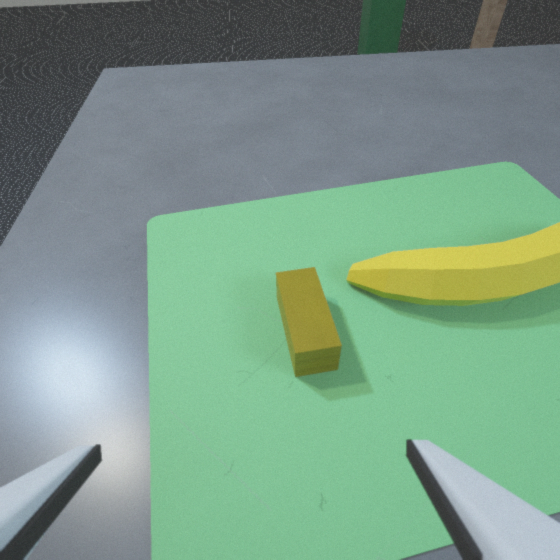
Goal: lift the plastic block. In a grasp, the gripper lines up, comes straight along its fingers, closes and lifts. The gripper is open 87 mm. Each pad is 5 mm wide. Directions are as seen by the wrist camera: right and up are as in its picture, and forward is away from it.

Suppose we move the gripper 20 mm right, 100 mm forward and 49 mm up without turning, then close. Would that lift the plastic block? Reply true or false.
false

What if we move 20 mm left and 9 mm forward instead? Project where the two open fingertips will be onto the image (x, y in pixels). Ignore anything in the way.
(51, 440) and (332, 435)
